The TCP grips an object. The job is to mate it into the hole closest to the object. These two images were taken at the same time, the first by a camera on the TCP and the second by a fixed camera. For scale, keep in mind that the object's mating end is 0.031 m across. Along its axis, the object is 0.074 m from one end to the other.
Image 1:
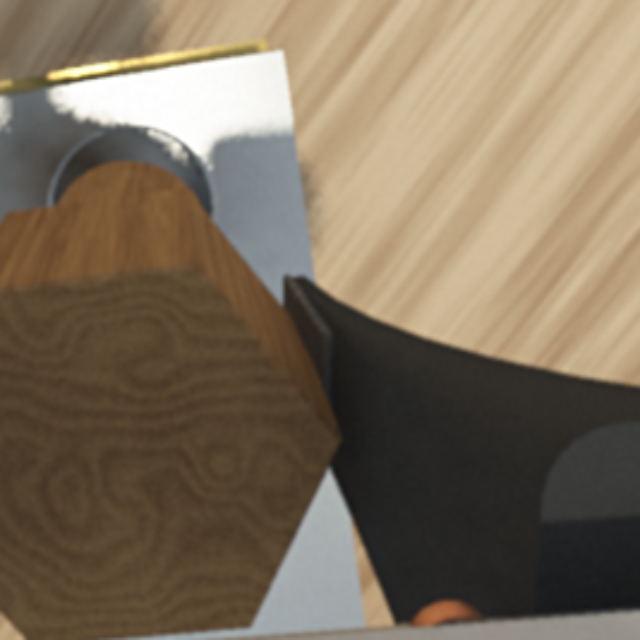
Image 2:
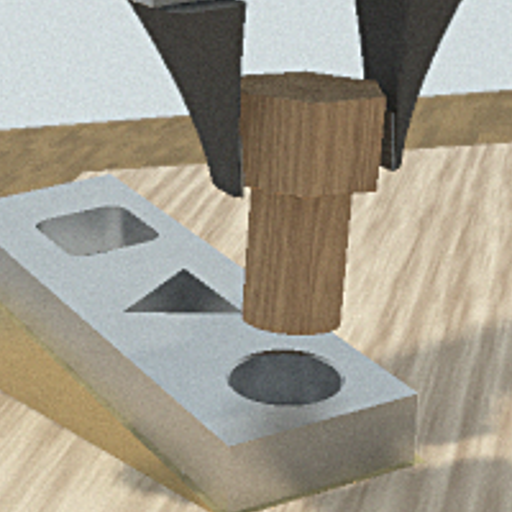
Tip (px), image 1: (129, 237)
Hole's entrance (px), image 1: (133, 209)
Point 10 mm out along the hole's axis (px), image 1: (137, 218)
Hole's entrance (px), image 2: (285, 377)
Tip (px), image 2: (291, 319)
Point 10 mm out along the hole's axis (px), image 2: (285, 349)
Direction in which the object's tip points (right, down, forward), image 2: [-0.02, 0.95, 0.32]
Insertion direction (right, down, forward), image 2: [0.05, 0.89, 0.45]
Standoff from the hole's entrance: 19 mm
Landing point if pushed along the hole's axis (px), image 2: (289, 372)
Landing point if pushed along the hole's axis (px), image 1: (122, 219)
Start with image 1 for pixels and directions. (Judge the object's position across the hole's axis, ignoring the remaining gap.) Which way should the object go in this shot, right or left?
It should go right.
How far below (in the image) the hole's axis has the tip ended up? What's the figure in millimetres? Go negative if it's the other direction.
+2
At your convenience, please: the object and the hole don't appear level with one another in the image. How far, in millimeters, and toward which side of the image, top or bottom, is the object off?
Toward the bottom, 2 mm
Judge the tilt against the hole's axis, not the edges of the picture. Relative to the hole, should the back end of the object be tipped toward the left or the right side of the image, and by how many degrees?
Toward the right side, 6 degrees
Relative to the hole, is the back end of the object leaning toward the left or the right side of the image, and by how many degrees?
Toward the left side, 6 degrees
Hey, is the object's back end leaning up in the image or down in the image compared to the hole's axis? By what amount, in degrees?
Down, 7°
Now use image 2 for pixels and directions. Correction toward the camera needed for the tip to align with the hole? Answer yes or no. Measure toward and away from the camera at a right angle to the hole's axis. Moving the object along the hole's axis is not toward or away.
Yes
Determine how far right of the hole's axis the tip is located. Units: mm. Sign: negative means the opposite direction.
+1
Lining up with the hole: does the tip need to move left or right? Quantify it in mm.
Left, 1 mm
